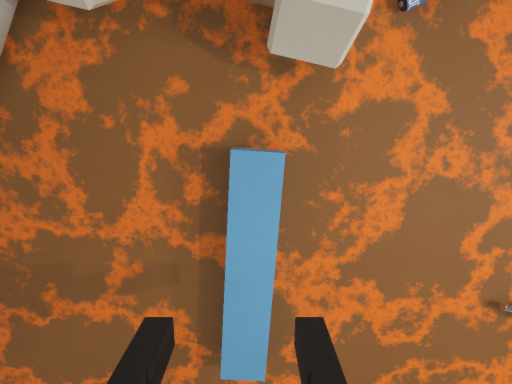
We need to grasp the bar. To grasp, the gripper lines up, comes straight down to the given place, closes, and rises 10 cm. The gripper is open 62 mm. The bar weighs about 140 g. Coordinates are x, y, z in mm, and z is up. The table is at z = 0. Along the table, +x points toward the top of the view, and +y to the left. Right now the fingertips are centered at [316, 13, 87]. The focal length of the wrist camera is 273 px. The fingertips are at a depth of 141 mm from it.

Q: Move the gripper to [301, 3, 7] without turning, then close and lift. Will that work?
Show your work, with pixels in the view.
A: Open fingertips: [215, 274] and [292, 274]
Their height above the table: 7 mm
Way in: clear.
The fingers overlap it by 15 mm from their tips.
Width at the pads: 37 mm
Once gripped, the pads press on it head-on.
Weight: about 140 g
Center of mass: [249, 270], 6 mm horizontally from the middle of where it's gripped
The pads can hold that.
Answer: Yes.

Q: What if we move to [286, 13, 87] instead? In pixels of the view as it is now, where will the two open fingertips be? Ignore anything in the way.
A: [177, 378] and [291, 378]

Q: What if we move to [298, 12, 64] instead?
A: [188, 326] and [289, 326]
